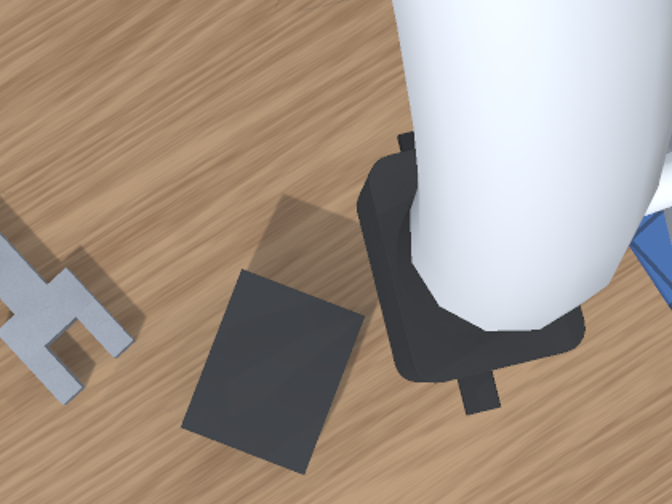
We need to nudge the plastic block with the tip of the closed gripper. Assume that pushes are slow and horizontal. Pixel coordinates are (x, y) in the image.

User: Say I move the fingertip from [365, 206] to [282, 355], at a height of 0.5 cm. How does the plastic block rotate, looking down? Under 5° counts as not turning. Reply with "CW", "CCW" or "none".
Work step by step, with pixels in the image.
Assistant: In the image, it goes mostly down.
The center of mass is at [273, 371].
The push's line passes through the center of mass.
Pushing down, through the center of mass, slides it with almost no turn.
Answer: none
